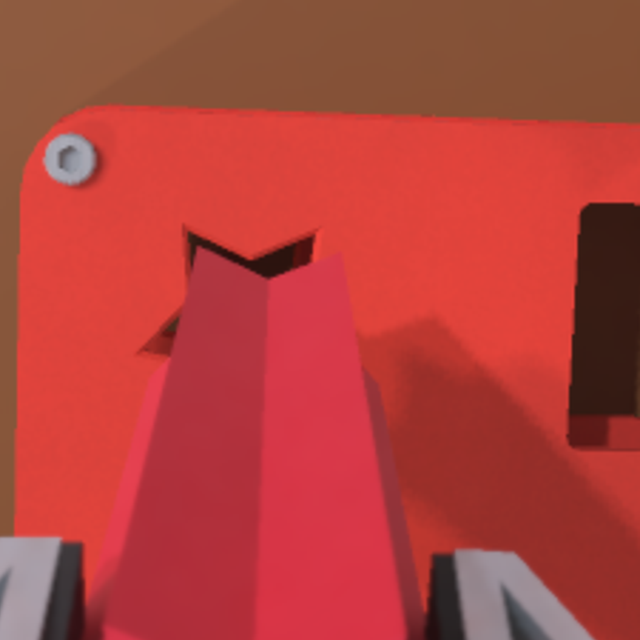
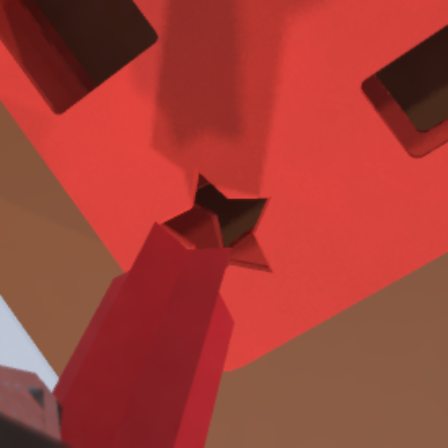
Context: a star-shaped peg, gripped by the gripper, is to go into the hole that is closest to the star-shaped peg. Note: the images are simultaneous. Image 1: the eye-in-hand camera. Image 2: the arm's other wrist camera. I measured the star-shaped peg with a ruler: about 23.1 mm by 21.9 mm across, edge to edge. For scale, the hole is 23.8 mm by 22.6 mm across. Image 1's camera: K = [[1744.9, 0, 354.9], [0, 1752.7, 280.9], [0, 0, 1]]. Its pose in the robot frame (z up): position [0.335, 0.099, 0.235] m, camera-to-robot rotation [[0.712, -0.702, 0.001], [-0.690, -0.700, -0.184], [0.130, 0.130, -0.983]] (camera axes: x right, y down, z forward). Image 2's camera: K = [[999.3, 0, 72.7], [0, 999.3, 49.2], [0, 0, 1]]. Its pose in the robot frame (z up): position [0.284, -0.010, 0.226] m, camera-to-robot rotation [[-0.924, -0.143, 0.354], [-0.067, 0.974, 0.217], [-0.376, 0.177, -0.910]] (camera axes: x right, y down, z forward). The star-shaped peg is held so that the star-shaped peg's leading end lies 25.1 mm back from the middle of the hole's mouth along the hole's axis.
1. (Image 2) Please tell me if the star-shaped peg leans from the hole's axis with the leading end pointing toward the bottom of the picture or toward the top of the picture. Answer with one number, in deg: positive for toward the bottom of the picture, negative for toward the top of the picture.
-0.7
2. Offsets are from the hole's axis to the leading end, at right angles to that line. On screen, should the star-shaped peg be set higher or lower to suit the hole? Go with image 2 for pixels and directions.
higher
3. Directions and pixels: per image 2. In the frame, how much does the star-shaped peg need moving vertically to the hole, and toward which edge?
1 mm, toward the top edge
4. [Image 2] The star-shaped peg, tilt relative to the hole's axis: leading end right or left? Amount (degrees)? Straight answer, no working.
left, 6.9°
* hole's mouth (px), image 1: [249, 320]
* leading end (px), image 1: [266, 344]
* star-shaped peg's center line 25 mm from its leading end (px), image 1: [263, 416]
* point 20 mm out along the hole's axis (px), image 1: [263, 350]
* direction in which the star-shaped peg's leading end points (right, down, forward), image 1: [-0.04, -0.21, 0.98]
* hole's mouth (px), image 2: [218, 230]
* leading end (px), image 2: [178, 282]
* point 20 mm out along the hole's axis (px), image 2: [191, 267]
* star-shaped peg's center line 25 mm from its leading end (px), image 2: [152, 348]
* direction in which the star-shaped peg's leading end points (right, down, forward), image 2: [0.26, -0.20, 0.94]
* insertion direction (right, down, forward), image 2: [0.38, -0.18, 0.91]
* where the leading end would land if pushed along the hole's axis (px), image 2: [213, 234]
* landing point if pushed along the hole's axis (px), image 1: [248, 308]
